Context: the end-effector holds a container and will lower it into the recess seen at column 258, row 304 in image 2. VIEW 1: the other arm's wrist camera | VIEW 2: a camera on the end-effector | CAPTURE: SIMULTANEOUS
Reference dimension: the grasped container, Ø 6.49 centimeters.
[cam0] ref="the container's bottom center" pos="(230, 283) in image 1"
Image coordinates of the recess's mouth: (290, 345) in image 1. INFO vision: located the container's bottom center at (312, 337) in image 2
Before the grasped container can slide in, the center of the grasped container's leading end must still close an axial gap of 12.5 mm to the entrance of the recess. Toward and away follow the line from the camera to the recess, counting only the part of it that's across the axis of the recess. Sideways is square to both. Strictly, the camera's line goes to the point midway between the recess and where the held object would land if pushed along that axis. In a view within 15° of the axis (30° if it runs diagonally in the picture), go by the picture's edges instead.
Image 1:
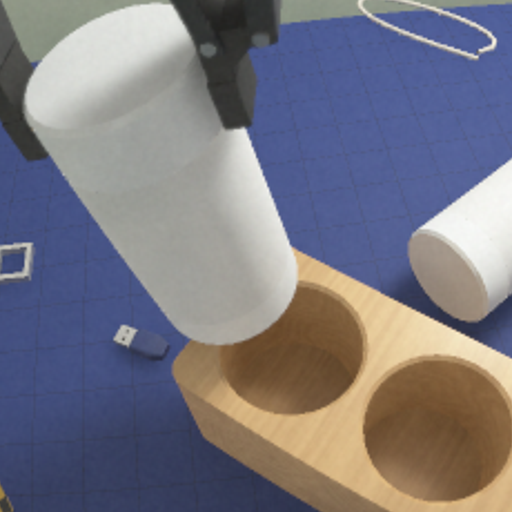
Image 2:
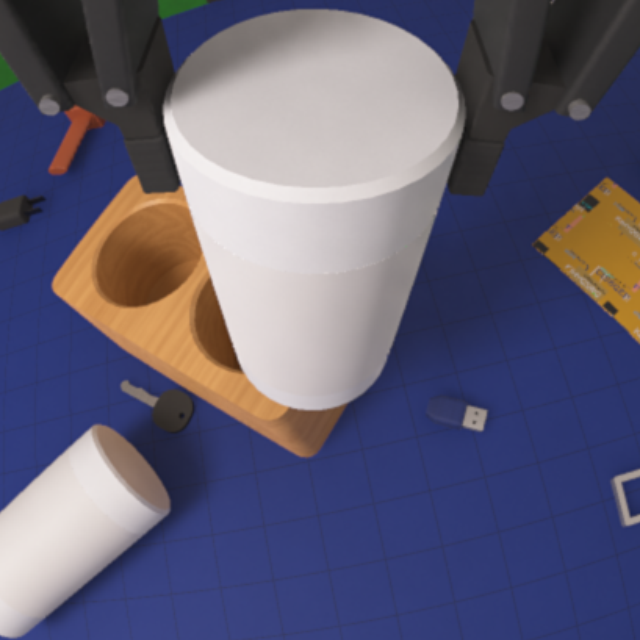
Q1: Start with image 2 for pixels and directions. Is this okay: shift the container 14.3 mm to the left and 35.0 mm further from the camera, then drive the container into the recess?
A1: No. Swing the container's top 9.4° to the left and 4.8° further from the camera, pivoting on its bottom. Then make that move, and push it straight in.
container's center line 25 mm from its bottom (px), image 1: (213, 253)
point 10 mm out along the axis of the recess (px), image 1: (289, 335)
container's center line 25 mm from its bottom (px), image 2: (312, 310)
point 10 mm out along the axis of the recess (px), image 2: (252, 294)
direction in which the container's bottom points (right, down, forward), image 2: [-0.02, 0.35, 0.94]
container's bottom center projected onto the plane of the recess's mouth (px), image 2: (317, 348)
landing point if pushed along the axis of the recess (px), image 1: (233, 297)
